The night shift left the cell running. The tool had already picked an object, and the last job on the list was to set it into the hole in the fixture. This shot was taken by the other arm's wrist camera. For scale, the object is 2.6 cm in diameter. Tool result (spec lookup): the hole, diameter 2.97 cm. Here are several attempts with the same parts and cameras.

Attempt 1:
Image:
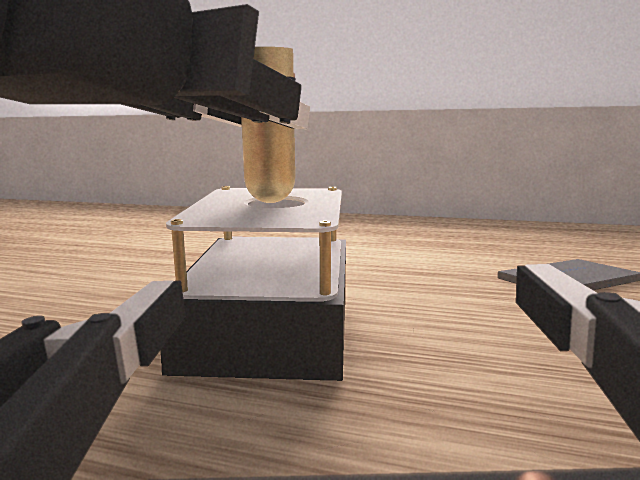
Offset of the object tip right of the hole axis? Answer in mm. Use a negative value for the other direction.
-3.0

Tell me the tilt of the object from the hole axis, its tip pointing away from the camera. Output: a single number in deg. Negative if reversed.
0
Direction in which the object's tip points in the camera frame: [0.00, 0.96, 0.27]

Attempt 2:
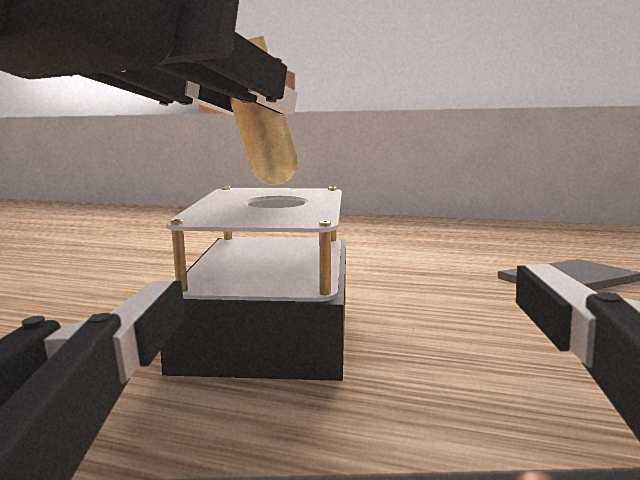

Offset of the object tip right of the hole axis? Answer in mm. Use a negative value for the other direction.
2.4

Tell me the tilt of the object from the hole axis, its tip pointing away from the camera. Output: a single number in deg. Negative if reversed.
4
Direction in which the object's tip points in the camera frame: [0.25, 0.90, 0.35]

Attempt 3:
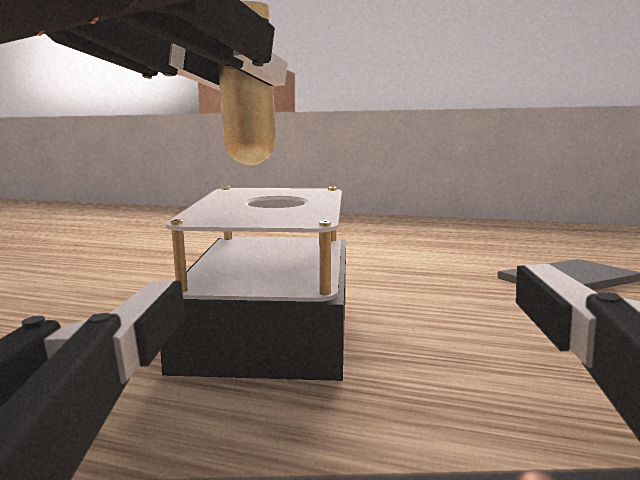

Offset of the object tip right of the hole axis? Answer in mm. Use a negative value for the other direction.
-12.1

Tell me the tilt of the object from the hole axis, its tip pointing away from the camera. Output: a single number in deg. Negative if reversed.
-2
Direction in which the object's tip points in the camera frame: [0.03, 0.97, 0.23]

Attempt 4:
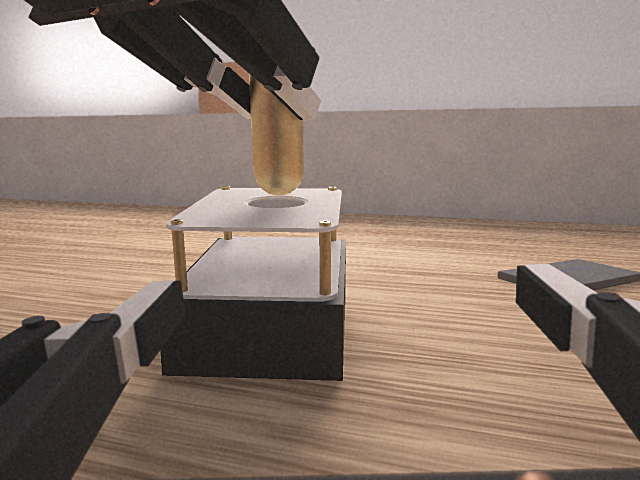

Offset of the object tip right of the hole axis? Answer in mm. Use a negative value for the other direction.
1.6

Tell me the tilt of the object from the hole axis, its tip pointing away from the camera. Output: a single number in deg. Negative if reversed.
1
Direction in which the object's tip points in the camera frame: [0.01, 0.96, 0.28]

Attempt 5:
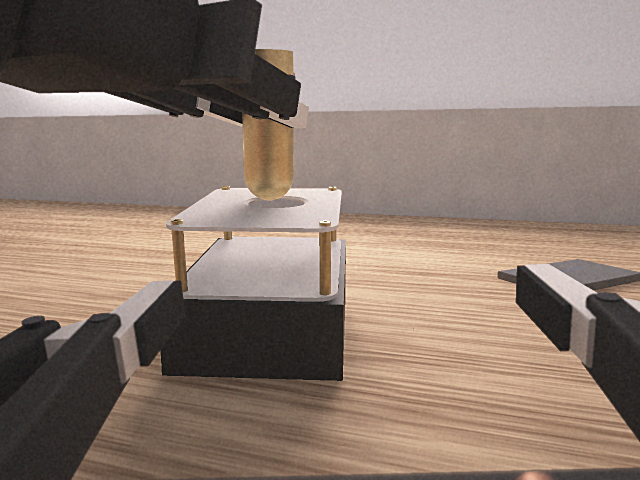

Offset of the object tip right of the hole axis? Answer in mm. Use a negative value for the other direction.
-3.6

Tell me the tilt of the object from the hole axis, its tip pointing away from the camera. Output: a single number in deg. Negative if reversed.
1
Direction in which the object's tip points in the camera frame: [-0.01, 0.96, 0.27]

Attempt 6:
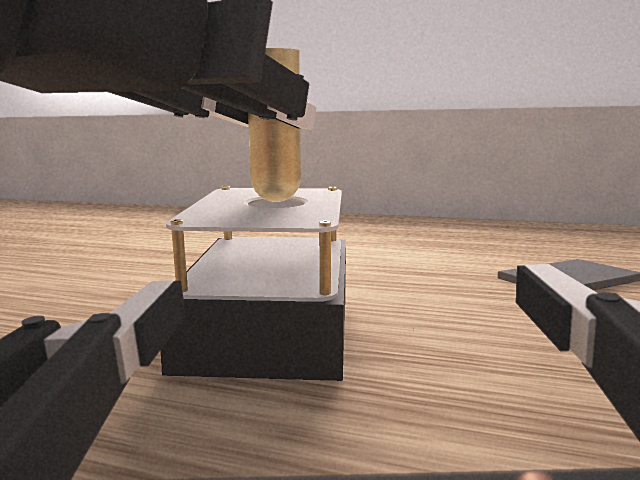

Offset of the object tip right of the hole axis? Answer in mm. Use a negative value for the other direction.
0.0

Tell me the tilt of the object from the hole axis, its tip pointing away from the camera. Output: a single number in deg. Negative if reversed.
0
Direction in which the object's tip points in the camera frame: [0.00, 0.96, 0.26]

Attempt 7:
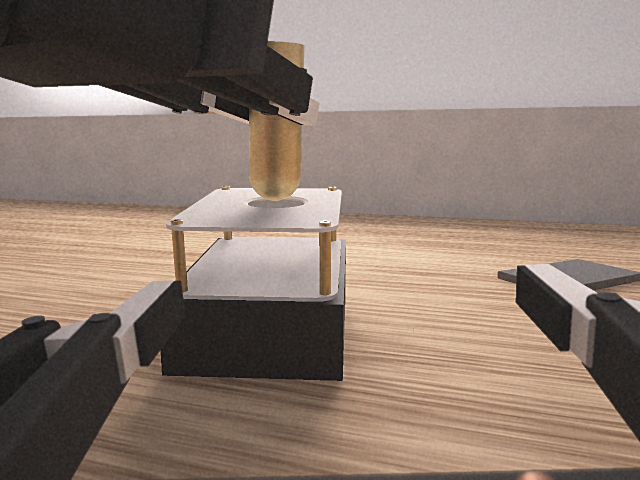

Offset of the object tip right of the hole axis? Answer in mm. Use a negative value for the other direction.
-0.9

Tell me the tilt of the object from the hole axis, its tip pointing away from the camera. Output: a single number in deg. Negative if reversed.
0
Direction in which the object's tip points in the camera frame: [-0.04, 0.96, 0.27]

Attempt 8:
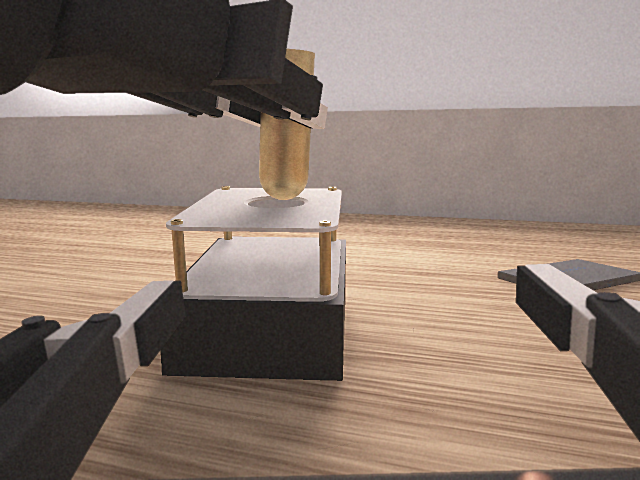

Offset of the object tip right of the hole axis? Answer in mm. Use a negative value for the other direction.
3.3

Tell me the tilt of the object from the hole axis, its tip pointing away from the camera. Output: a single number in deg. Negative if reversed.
-1
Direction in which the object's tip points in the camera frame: [-0.06, 0.97, 0.24]
